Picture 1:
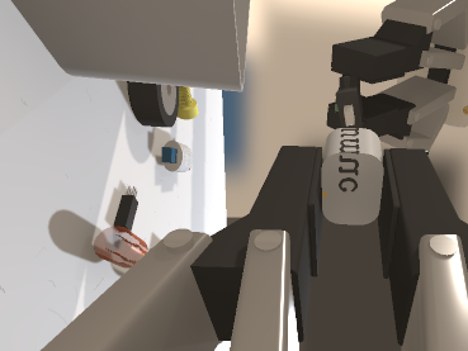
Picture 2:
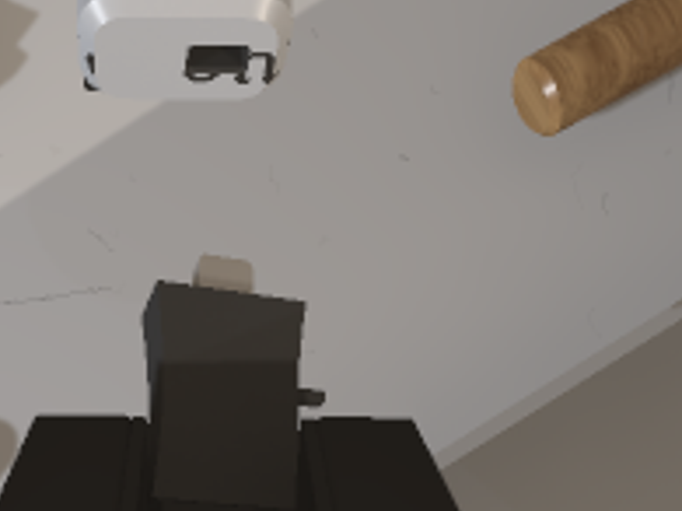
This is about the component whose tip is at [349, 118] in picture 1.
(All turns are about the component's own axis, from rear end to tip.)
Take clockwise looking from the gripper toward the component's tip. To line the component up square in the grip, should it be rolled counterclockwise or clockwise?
Counterclockwise
